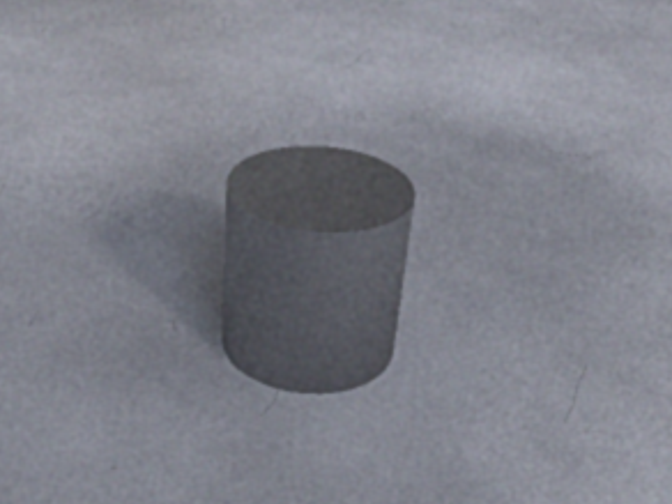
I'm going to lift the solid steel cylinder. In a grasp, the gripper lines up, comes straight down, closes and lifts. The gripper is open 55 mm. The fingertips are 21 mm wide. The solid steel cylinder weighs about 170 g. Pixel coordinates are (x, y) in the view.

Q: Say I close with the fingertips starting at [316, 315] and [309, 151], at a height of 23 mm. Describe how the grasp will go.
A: It's held firmly, and lifts cleanly.
